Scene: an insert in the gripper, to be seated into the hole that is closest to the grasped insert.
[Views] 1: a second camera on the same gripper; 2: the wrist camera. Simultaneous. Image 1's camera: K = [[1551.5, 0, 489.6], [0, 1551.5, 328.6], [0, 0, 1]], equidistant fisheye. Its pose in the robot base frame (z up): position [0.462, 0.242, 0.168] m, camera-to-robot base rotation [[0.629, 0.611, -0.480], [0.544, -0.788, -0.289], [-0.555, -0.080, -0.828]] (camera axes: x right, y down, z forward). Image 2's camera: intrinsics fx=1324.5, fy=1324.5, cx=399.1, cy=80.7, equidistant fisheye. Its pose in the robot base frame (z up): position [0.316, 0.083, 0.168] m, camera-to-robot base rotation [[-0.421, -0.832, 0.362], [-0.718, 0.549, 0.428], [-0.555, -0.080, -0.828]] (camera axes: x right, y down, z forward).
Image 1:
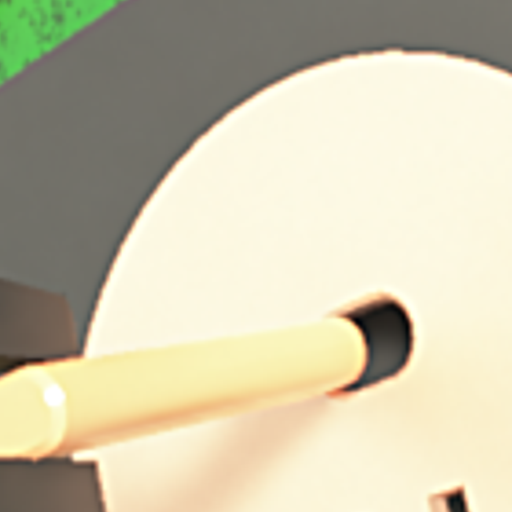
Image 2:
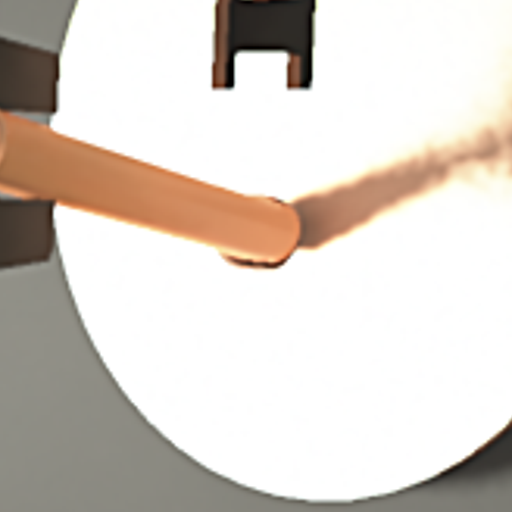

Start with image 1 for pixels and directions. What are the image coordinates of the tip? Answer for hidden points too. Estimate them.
(323, 357)
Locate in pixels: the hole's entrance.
(361, 346)
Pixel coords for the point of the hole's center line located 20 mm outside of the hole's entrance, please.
(239, 332)
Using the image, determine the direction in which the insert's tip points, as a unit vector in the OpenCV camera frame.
[0.47, -0.10, 0.88]
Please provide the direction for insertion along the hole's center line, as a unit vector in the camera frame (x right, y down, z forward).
[0.55, 0.08, 0.83]
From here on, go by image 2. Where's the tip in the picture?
(267, 233)
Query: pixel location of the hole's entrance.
(253, 232)
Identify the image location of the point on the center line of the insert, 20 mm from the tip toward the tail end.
(159, 200)
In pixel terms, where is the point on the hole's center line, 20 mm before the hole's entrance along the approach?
(148, 233)
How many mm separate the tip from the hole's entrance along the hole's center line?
2.0 mm
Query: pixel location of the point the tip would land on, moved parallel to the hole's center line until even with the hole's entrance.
(276, 232)
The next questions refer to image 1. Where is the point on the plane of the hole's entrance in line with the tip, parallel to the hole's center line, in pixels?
(334, 358)
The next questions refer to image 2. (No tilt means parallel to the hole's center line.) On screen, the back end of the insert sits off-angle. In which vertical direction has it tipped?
Up
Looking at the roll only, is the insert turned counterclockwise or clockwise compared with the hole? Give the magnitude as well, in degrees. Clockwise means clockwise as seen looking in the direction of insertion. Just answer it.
0°
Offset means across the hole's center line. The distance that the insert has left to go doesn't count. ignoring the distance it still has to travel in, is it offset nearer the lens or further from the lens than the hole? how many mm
nearer the lens, 4.0 mm
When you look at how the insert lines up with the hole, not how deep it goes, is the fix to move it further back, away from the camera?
Yes
